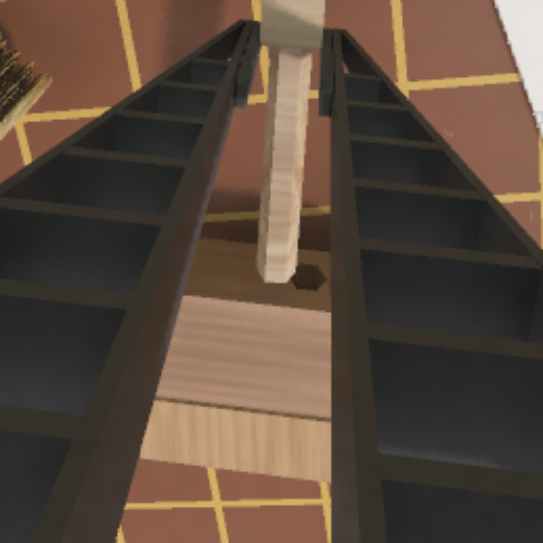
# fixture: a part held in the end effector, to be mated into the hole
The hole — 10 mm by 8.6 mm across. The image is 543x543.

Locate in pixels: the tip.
[276, 270]

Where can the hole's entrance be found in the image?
[307, 276]

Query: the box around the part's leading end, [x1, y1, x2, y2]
[257, 258, 294, 283]

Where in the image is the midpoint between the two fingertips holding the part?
[292, 35]

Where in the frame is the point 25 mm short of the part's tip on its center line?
[282, 176]

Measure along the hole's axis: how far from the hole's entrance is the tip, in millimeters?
5 mm

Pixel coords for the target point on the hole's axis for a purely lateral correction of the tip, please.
[308, 259]

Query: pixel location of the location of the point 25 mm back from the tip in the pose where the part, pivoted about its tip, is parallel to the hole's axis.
[284, 179]

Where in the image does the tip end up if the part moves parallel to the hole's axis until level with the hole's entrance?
[274, 287]

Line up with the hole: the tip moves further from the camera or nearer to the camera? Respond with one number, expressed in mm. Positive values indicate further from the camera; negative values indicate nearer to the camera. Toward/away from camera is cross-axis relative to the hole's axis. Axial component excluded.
5

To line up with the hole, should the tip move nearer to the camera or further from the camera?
Further

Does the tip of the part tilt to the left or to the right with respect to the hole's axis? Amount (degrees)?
1° right

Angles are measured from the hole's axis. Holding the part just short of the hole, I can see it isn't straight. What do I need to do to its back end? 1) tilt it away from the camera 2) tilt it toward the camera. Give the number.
2
